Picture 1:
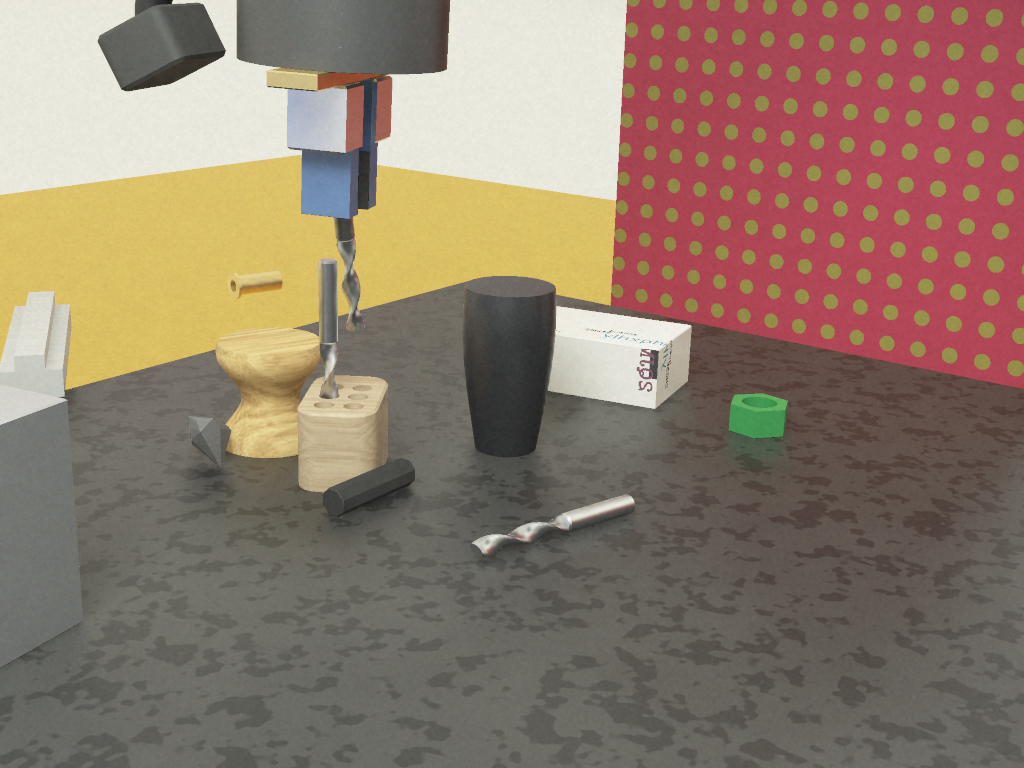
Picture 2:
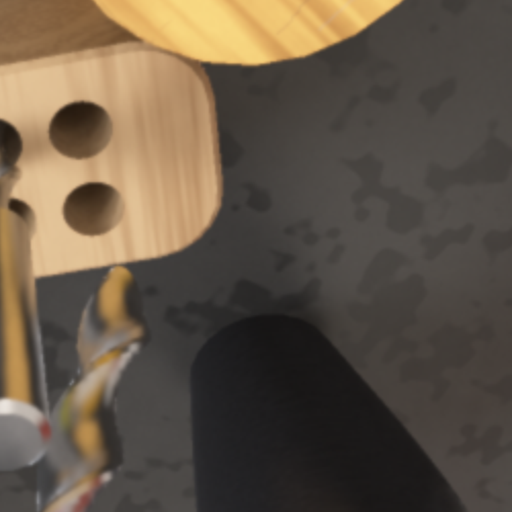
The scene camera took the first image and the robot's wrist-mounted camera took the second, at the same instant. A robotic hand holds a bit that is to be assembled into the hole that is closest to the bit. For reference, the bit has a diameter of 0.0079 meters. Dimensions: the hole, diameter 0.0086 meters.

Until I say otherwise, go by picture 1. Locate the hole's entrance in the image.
(362, 388)

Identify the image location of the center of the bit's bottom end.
(355, 328)

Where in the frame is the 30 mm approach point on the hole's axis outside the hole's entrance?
(362, 320)

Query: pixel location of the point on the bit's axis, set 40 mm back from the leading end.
(346, 244)

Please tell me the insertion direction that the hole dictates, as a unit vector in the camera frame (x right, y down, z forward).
[-0.03, 0.95, 0.30]

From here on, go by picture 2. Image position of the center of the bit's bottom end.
(125, 294)

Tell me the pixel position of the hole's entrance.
(93, 209)

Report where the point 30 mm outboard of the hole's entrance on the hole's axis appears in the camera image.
(122, 337)

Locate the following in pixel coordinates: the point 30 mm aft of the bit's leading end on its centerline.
(76, 472)

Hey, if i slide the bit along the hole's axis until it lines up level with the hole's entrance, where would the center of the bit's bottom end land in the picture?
(99, 188)

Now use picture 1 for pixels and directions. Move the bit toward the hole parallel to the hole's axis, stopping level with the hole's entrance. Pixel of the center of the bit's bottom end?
(355, 387)

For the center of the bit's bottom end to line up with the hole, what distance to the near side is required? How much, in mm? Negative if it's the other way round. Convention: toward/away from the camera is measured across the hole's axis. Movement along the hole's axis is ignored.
1.7

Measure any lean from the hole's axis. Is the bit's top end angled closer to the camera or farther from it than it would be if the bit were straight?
It's angled closer to the camera.

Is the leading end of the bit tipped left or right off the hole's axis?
Right

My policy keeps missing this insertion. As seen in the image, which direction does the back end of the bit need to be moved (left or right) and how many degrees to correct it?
Right, 5 degrees
